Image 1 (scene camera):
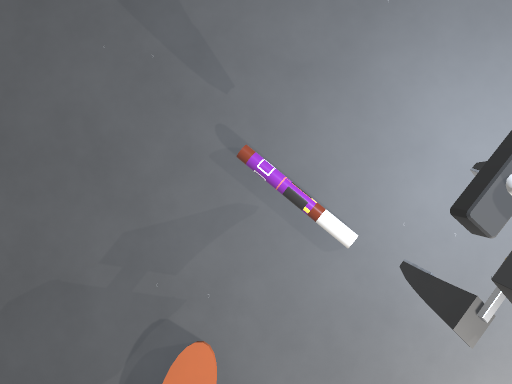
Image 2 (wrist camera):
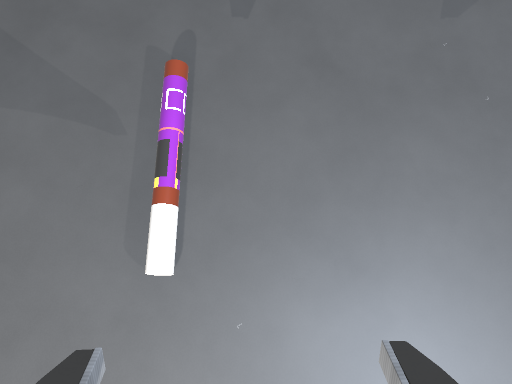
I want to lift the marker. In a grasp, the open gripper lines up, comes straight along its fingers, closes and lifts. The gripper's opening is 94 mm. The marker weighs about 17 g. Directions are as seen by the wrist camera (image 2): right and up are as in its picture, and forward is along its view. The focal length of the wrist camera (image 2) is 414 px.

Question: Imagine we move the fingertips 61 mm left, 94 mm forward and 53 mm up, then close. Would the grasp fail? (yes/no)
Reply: yes
